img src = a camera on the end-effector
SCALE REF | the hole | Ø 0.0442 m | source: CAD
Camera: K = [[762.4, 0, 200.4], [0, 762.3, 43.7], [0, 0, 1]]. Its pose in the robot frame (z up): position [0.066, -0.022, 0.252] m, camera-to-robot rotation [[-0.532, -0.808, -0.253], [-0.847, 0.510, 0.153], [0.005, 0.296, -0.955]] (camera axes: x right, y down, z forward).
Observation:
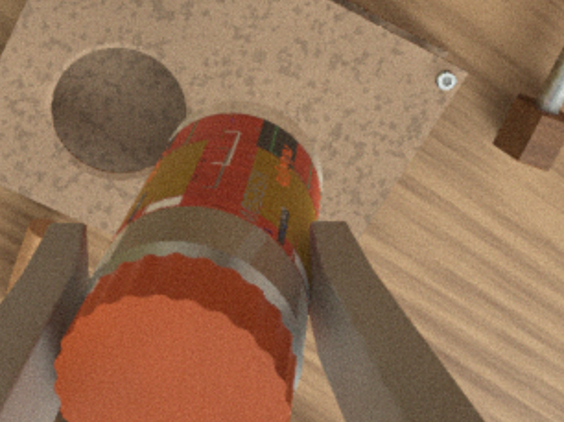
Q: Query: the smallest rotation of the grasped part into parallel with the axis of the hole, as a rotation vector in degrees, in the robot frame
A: [10, -6, 0]
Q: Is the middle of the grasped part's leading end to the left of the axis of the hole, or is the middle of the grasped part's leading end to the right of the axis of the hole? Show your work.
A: Leading end at [242, 171], hole at [118, 113]
Gap along the axis ≈ 45.0 mm
Pushed straight in, it lands at [234, 107]
Its miss has a component of 115.7 px to the right
Scale that way ≈ 3.09 px/mm
Offset = 115.7 / 3.09 = 37.4 mm
Answer: right
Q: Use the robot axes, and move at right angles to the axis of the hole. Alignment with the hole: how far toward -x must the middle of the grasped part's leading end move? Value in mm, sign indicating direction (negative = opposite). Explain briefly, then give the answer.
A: Move to the right ≈ -37.5 mm, along [-0.59, -0.81, 0.00]
Move away from the viewer ≈ 4.5 mm, along [-0.81, 0.59, 0.00]
x: -37.5 × -0.59 + 4.5 × -0.81 = 18.5 mm
Answer: -18.5
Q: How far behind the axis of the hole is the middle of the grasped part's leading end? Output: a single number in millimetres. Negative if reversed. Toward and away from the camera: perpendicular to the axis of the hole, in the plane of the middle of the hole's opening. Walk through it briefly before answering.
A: Leading end at [242, 171], hole at [118, 113]
Gap along the axis ≈ 45.0 mm
Pushed straight in, it lands at [234, 107]
Its miss has a component of 12.9 px toward the viewer
Scale that way ≈ 2.87 px/mm
Offset = 12.9 / 2.87 = 4.5 mm
Answer: -4.5
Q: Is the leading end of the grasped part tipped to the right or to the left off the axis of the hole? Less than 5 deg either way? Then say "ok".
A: right
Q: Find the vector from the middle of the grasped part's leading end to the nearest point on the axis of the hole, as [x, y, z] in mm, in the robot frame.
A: [18.5, 32.9, 0.0]
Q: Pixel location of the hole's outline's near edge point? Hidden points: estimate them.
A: [121, 48]
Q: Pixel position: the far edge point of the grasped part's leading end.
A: [237, 233]
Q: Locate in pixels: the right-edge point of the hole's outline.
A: [186, 117]
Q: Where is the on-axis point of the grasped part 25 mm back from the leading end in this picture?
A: [227, 218]
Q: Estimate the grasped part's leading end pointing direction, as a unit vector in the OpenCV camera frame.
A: [0.20, -0.29, 0.94]
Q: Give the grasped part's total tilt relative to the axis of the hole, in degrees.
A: 12 deg
